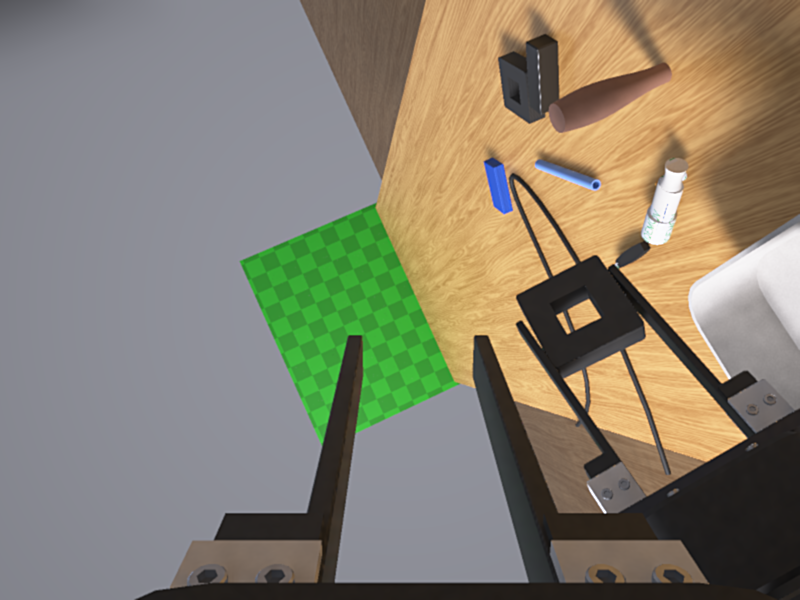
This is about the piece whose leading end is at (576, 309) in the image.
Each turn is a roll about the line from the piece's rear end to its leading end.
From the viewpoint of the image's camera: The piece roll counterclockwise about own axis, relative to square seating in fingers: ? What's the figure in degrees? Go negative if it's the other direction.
-6
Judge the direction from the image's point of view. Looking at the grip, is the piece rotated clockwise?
yes
